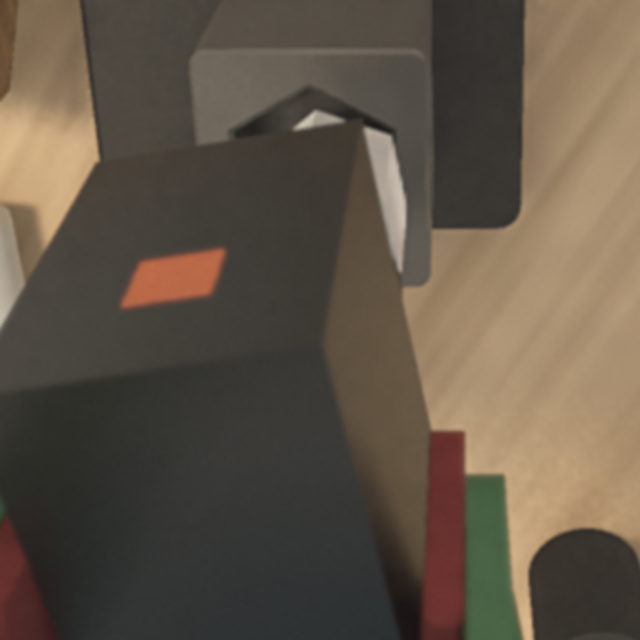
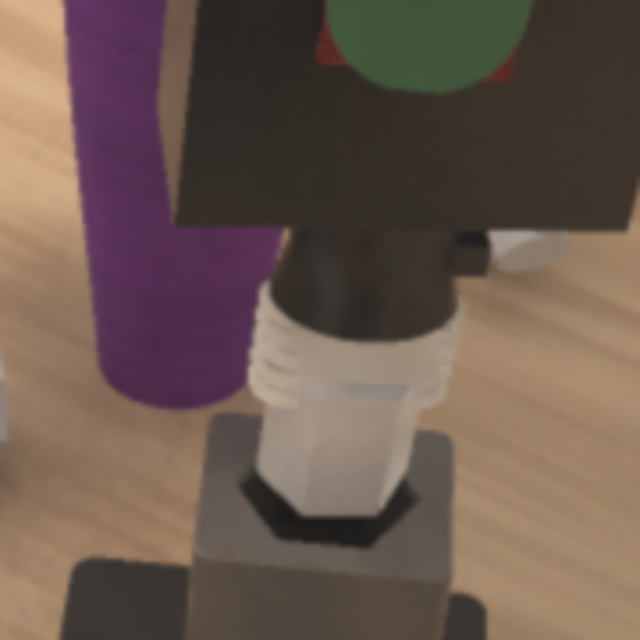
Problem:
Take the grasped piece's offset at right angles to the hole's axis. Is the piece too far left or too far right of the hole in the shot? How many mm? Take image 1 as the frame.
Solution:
Right, 2.0 mm
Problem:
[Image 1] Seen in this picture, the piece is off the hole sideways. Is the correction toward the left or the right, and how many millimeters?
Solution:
Toward the left, 2.0 mm
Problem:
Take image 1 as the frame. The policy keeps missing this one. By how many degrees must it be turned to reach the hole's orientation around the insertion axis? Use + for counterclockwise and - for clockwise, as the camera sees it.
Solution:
-10°
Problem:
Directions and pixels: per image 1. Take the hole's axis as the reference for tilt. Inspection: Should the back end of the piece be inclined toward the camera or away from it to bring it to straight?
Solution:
The back end should be inclined 2° toward the camera.
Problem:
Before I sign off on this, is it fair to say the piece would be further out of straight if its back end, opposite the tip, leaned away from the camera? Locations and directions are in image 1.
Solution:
Yes
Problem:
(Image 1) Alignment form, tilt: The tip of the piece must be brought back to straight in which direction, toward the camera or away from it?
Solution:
The tip must be brought back 2° away from the camera.
